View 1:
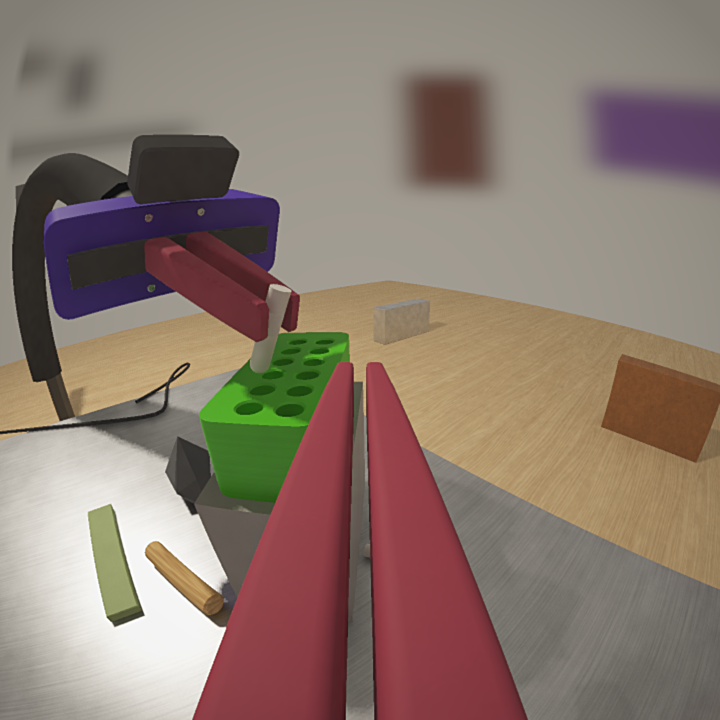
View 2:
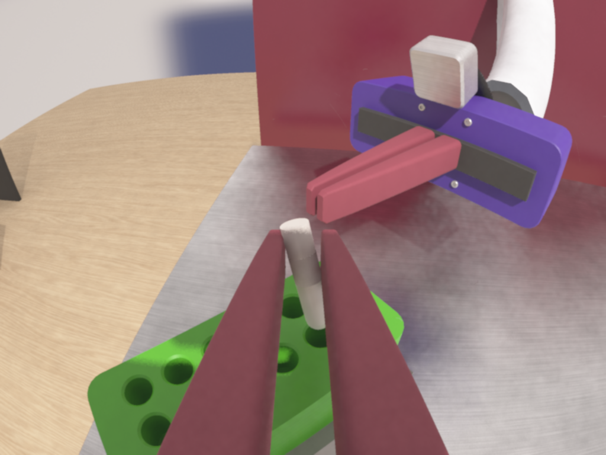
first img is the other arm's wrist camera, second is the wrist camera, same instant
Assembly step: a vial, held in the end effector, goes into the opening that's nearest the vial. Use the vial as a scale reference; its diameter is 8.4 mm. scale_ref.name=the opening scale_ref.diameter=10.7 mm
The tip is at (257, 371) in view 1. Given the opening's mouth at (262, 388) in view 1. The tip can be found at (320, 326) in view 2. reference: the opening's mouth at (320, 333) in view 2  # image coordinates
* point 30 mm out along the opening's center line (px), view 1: (253, 318)
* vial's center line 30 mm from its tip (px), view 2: (299, 244)
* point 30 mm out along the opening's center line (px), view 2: (323, 274)
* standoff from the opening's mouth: 7.2 mm
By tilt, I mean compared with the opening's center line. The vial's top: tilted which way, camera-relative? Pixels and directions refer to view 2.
Away from the camera.
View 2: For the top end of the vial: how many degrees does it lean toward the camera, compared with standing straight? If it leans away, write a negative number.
-16°
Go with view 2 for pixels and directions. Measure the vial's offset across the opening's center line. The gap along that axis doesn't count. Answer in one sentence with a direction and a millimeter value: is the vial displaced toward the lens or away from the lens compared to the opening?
It is displaced 1.9 mm toward the lens.
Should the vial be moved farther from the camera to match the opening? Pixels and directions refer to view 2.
Yes
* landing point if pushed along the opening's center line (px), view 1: (260, 387)
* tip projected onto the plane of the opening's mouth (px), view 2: (320, 338)
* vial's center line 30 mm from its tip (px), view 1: (276, 304)
